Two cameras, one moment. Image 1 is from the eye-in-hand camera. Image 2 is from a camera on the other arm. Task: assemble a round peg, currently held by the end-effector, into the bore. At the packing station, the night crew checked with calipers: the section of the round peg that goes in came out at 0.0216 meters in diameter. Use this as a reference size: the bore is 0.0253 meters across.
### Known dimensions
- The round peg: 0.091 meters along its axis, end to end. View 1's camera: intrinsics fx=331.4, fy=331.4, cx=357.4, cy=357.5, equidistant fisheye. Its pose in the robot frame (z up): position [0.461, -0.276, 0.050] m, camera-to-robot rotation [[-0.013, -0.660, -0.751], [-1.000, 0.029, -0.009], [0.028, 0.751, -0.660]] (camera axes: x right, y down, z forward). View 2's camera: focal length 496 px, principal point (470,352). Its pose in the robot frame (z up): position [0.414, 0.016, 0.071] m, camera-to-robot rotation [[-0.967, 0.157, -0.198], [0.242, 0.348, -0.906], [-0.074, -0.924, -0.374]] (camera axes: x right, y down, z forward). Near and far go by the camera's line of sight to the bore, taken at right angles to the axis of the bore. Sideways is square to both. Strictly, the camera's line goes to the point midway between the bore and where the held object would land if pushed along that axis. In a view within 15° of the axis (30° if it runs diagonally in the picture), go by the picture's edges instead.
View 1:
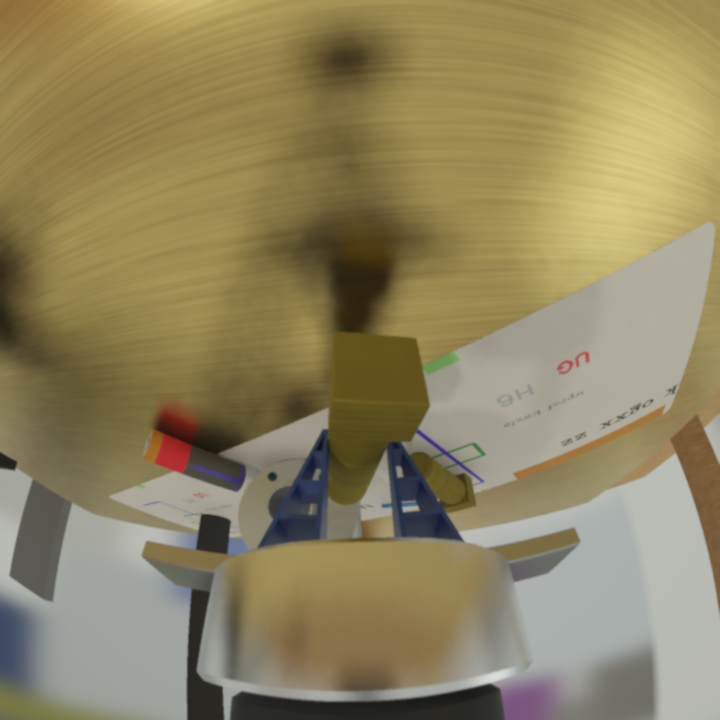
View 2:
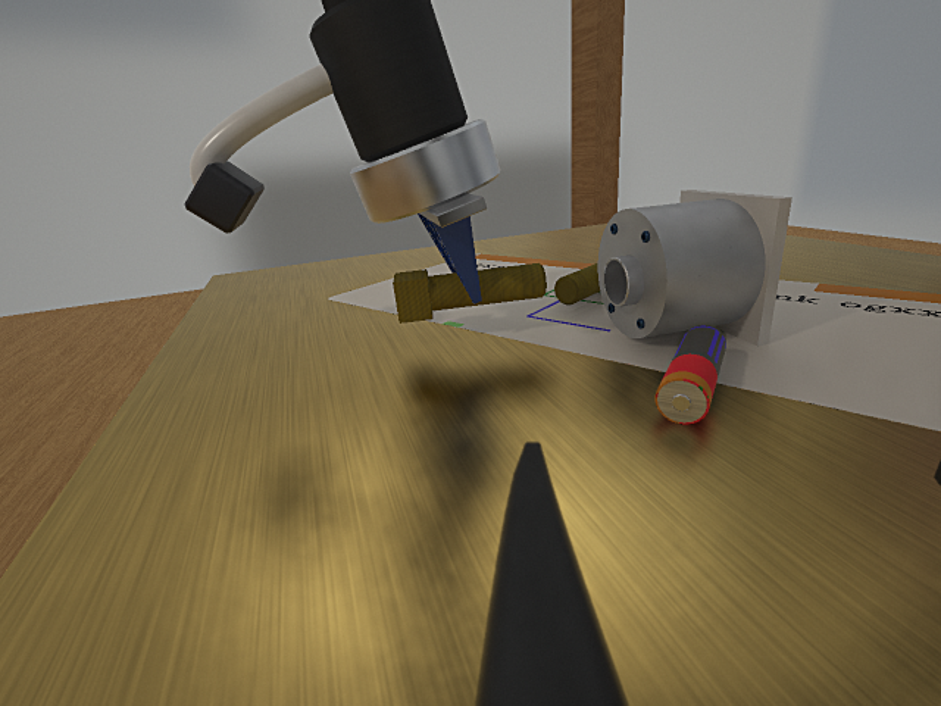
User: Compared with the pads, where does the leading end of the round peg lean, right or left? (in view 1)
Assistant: Left
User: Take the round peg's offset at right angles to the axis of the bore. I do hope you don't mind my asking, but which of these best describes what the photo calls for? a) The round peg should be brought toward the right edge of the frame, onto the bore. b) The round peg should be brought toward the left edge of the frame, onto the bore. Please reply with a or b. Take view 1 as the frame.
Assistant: b
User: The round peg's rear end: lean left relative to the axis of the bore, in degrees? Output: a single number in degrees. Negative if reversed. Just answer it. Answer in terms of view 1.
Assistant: -8.3
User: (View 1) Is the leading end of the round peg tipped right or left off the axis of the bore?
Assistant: Left
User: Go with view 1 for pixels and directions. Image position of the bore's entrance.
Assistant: (288,505)
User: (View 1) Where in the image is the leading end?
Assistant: (345,486)
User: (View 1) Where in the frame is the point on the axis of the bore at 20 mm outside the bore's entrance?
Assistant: (281,495)
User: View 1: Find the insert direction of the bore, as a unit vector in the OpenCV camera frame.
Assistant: [0.01, 0.66, 0.75]
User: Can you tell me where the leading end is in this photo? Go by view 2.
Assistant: (543,279)
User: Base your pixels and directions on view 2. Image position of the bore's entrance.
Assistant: (615,282)
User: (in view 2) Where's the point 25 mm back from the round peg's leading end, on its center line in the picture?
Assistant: (503,284)
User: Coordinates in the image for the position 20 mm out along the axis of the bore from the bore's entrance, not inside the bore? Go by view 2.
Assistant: (582,286)
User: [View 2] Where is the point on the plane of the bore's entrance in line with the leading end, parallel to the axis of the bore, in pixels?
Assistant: (587,273)
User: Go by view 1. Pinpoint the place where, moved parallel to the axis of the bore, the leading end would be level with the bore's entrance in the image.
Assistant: (347,502)
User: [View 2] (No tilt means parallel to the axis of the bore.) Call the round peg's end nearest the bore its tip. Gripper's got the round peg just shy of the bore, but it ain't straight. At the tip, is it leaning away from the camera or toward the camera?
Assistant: Toward
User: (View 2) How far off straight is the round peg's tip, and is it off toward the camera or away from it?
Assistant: 8.6°, toward the camera
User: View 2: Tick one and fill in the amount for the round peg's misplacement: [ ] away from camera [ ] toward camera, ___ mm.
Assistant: Away from camera, 33.6 mm
